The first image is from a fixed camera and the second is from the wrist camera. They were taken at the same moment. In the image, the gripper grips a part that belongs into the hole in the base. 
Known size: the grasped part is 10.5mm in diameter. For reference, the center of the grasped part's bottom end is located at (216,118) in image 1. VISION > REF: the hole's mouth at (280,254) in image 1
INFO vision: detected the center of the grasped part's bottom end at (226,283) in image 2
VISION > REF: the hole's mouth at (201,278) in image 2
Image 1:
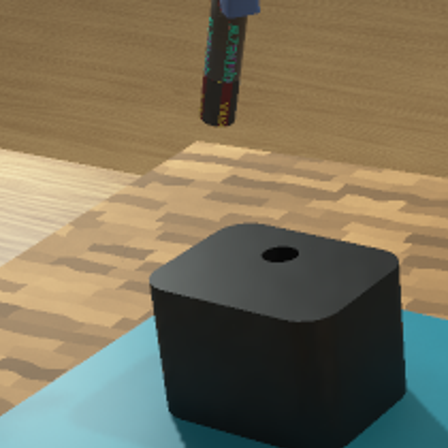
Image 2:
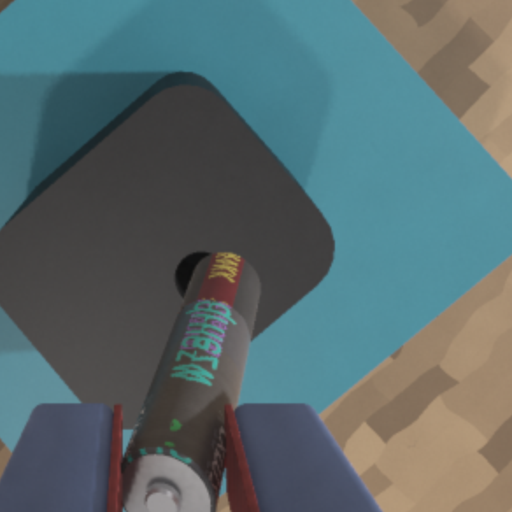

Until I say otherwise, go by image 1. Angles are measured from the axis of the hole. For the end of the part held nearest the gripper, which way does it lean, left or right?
right
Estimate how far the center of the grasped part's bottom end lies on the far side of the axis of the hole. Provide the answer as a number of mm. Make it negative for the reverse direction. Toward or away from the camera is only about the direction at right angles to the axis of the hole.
-0.4
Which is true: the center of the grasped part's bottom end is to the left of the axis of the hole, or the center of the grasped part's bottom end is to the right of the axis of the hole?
left
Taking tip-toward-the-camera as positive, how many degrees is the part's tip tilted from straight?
-10.1 degrees
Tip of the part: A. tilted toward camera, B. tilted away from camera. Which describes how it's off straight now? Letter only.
B
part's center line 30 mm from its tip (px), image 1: (228,23)
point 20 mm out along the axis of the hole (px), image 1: (274,193)
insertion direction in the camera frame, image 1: [0.04, 0.83, 0.55]
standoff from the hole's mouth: 44.7 mm
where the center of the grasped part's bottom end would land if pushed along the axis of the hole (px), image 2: (212,212)
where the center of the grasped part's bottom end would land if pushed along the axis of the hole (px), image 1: (233,259)
